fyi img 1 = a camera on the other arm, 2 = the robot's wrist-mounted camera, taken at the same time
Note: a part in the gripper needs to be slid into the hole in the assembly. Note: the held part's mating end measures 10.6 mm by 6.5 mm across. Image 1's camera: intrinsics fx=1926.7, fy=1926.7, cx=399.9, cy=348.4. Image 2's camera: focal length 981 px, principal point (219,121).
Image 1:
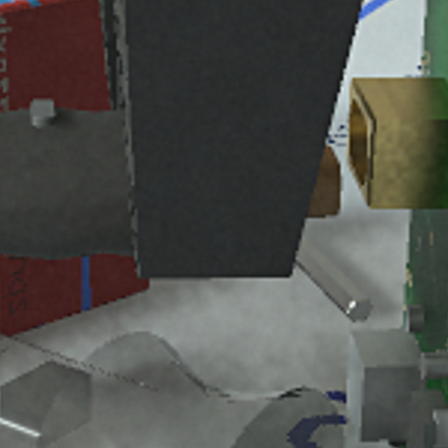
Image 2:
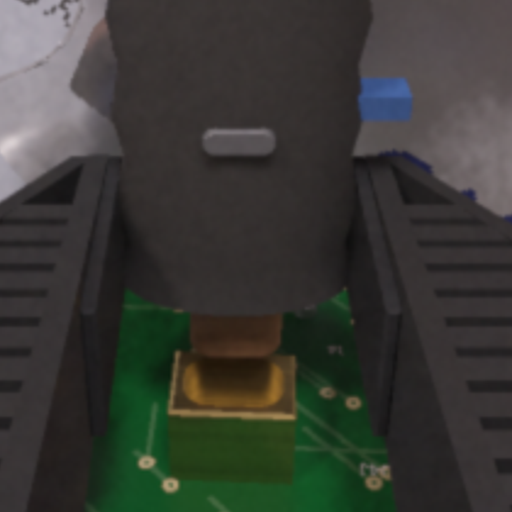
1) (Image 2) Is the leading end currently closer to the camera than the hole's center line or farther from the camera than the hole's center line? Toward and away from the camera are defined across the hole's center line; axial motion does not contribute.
Farther
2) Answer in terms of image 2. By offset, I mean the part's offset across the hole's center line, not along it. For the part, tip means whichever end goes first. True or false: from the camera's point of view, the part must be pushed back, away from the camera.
False
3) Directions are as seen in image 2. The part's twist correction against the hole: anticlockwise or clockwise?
The twist correction is clockwise.
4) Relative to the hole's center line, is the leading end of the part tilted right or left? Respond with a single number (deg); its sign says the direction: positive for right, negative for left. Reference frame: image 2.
0.0
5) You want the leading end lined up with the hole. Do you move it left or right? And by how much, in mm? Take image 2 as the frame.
0.1 mm left
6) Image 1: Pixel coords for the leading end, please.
(333,179)
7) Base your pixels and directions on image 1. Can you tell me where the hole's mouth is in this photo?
(358,141)
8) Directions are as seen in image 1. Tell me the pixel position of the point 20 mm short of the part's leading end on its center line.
(151,181)
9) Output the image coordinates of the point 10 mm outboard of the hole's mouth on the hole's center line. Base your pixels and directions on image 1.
(267,142)
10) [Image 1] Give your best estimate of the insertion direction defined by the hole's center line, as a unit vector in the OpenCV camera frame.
[0.98, -0.02, 0.20]
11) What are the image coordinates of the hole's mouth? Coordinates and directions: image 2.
(233,381)
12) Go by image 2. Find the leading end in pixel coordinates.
(235,338)
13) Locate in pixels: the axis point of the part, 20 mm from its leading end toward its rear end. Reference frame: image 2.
(236,197)
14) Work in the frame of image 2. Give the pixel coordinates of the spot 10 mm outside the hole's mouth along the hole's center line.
(234,314)
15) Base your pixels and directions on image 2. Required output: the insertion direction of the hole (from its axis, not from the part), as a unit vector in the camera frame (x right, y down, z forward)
[0.00, 0.88, 0.48]
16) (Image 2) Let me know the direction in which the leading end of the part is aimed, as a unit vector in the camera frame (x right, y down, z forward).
[0.00, 0.88, 0.48]
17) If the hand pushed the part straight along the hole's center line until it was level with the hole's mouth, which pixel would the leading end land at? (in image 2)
(235,355)
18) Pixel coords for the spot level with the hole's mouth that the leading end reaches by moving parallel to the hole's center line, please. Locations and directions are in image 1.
(356,179)
